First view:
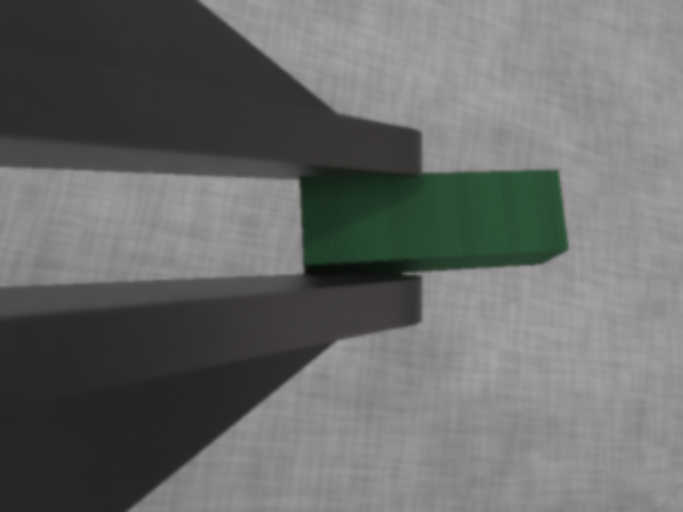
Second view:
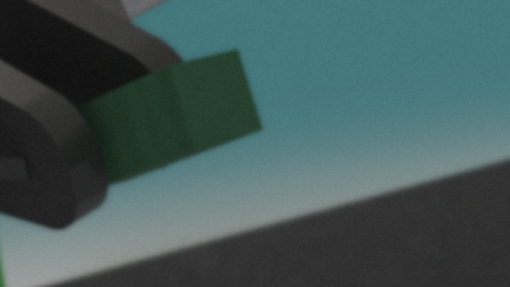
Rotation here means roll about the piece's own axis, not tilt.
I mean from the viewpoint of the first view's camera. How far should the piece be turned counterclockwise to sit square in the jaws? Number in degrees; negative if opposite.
-13
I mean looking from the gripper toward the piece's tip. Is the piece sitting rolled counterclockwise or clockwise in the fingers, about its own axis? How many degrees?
counterclockwise, 13°
